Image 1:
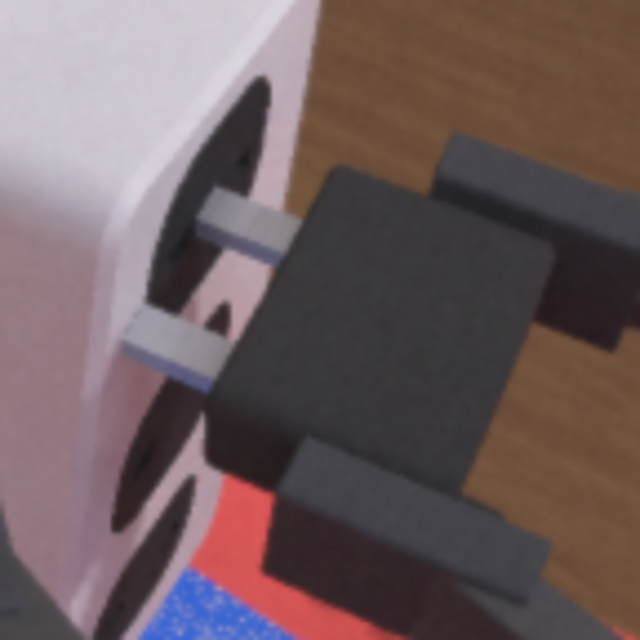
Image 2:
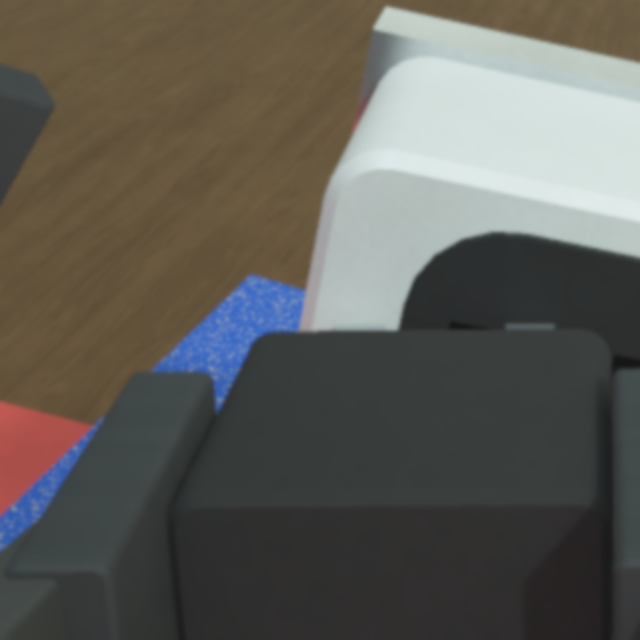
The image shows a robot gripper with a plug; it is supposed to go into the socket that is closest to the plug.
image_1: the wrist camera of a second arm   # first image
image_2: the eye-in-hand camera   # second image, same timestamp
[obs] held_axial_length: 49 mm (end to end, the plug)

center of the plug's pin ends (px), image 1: (167, 267)
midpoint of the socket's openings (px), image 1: (210, 208)
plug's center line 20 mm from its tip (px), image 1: (300, 321)
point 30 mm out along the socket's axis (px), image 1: (401, 284)
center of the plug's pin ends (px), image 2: (446, 336)
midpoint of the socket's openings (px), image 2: (555, 358)
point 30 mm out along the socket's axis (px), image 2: (546, 495)
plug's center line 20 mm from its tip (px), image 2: (428, 420)
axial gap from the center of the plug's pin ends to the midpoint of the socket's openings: 0.02 cm
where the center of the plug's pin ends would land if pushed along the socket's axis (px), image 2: (446, 335)
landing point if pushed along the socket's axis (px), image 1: (166, 267)

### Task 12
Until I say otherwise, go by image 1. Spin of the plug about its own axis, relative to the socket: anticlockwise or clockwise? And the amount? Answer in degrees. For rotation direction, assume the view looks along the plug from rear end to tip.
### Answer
13° anticlockwise

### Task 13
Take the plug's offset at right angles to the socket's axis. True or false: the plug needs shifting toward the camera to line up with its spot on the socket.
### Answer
False

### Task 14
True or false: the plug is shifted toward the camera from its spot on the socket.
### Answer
True

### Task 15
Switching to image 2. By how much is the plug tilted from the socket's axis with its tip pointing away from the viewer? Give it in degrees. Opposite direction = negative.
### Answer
0
